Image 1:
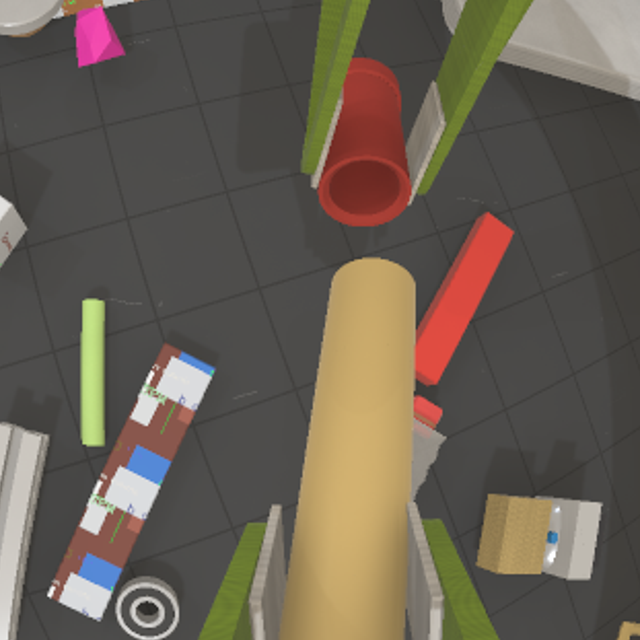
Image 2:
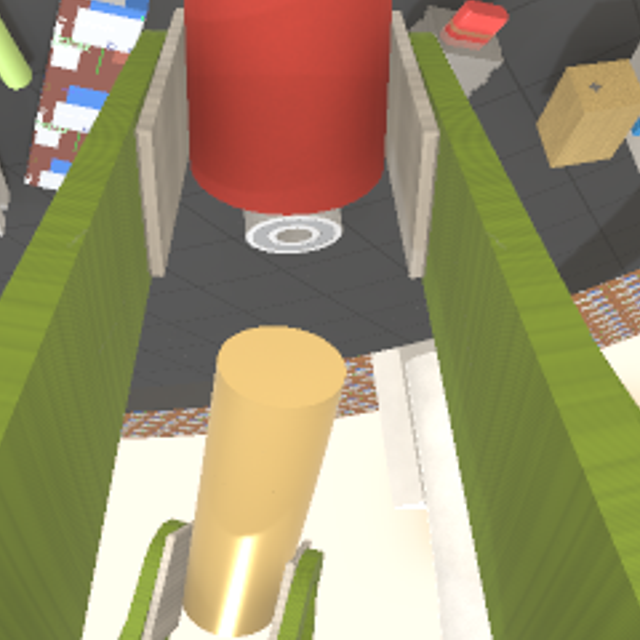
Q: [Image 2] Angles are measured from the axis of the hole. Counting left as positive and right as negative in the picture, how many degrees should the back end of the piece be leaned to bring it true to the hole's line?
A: -7°

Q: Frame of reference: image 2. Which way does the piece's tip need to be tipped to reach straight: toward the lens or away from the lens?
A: Toward the lens, by 2°.

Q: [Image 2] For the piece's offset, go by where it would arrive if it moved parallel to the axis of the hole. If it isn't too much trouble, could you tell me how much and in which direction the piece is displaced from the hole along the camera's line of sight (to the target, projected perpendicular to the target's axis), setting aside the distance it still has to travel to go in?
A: 5 mm toward the camera

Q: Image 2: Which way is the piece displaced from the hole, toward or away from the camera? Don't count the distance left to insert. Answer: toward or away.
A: toward

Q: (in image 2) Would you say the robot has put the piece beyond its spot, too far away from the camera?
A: No

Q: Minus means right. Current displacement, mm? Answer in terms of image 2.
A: 1 mm
